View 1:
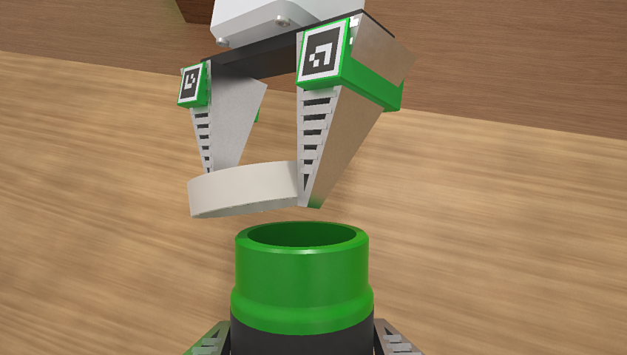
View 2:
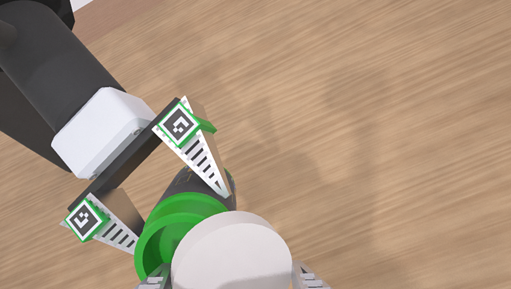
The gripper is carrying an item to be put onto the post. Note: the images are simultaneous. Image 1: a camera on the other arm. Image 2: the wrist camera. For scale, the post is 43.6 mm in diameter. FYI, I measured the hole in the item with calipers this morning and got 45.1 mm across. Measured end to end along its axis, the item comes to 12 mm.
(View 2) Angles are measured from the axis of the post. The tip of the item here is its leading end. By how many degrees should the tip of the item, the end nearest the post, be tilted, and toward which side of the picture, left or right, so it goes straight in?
15.1° to the right

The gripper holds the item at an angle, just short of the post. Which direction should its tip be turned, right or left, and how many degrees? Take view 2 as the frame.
Right, 15.1 degrees

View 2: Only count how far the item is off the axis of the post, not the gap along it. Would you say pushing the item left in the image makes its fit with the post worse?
No

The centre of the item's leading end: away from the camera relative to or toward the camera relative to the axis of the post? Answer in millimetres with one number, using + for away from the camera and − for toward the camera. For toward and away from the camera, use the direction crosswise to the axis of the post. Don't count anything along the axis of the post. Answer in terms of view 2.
-5

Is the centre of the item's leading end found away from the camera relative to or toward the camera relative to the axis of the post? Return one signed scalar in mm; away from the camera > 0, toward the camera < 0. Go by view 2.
-5

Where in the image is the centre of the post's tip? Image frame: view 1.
(302, 232)

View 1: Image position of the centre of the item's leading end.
(260, 207)

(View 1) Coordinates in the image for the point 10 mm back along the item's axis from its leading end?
(256, 180)

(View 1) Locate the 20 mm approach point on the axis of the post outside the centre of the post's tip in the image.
(301, 172)

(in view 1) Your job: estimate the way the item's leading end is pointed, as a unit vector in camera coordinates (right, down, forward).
[0.16, 0.98, -0.13]

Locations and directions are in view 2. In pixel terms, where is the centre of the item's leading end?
(229, 263)

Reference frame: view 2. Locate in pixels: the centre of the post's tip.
(183, 260)

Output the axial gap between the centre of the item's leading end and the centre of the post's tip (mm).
6 mm

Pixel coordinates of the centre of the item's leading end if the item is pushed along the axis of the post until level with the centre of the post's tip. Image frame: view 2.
(229, 255)

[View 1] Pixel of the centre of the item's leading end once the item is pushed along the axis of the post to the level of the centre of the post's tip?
(260, 225)

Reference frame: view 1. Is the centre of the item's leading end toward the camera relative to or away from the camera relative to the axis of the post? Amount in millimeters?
away, 14 mm
